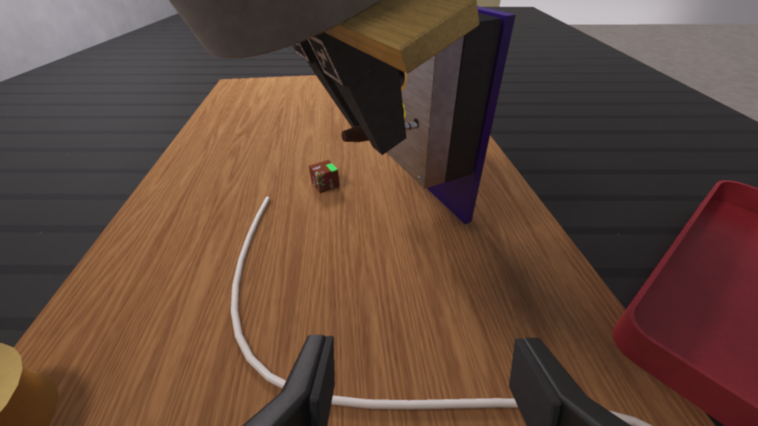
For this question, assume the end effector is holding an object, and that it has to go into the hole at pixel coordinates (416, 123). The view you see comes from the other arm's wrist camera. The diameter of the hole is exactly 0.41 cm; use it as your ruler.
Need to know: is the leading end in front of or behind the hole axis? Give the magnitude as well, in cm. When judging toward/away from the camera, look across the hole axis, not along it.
in front, 5.00 cm
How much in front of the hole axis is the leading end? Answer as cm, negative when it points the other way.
5.00
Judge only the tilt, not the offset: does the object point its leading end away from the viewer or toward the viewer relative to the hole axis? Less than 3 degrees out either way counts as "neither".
away
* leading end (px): (415, 125)
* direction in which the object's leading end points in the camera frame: [0.84, -0.24, 0.49]
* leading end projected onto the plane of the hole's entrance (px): (463, 113)
